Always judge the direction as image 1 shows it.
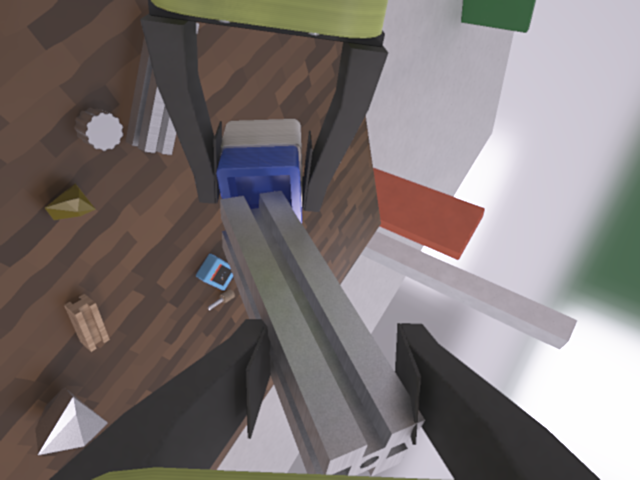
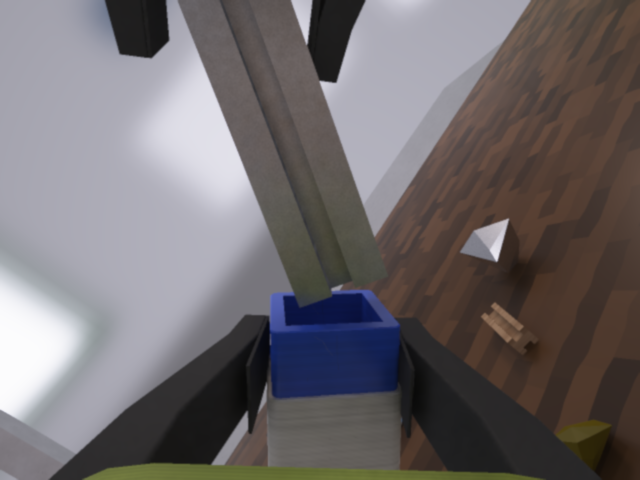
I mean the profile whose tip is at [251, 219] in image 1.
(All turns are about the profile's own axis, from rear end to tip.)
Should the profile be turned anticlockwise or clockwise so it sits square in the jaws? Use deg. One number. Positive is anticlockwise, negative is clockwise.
8
